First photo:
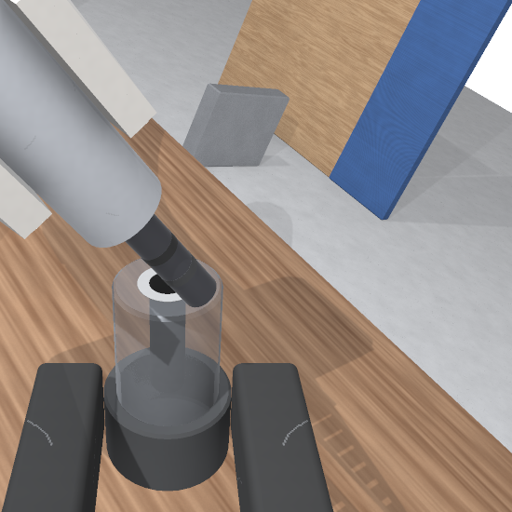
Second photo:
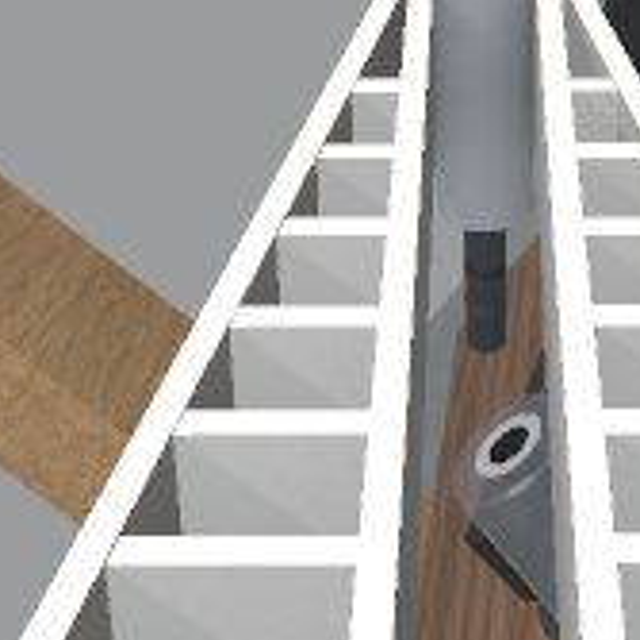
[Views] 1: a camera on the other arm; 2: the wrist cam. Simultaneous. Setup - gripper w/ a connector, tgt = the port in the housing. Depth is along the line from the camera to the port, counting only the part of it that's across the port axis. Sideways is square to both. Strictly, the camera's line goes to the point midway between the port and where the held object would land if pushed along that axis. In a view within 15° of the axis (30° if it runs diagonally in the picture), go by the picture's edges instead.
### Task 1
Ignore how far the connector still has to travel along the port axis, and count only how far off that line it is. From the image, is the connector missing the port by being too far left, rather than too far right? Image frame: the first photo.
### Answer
No

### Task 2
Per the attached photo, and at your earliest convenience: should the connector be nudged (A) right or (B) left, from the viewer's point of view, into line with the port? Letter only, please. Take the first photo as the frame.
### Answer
B

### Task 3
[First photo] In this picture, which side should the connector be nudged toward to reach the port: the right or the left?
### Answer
It should be nudged toward the left.

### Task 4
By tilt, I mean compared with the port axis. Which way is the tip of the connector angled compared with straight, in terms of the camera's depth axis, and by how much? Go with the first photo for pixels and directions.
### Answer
Away from the camera, 16.6°

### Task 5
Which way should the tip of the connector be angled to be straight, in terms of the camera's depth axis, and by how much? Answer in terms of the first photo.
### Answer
Toward the camera, 16.6°

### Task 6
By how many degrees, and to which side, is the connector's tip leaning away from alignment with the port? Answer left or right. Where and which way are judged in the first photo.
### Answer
31.1 degrees, right

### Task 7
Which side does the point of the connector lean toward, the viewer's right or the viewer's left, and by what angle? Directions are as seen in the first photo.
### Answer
The viewer's right, 31.1°

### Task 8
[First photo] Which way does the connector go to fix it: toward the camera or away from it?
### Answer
Away from the camera, 7 mm.

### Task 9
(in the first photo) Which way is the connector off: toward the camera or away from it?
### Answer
Toward the camera, 7 mm.
